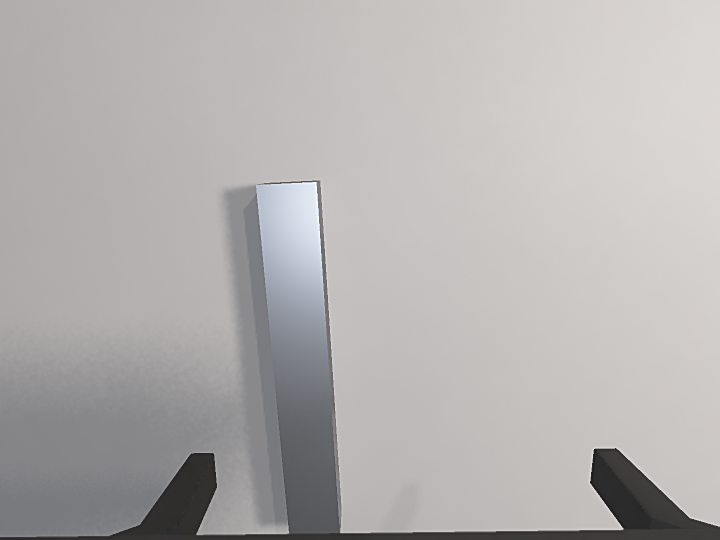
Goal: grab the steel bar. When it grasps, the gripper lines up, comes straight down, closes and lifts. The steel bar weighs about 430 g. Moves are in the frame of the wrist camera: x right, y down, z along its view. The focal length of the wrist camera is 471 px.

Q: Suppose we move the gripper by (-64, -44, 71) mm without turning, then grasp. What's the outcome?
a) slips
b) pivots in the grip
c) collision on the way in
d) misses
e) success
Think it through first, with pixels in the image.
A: Open fingertips: (108, 280) and (339, 278)
Their height above the table: 9 mm
Way in: clear.
The fingers overlap it by 8 mm from their tips.
Width at the pads: 24 mm
Once gripped, the pads press on it about 15° from head-on.
Weight: about 430 g
Center of mass: (304, 368), 38 mm horizontally from the middle of where it's gripped
That's more twist than the pads can resist.
Answer: b
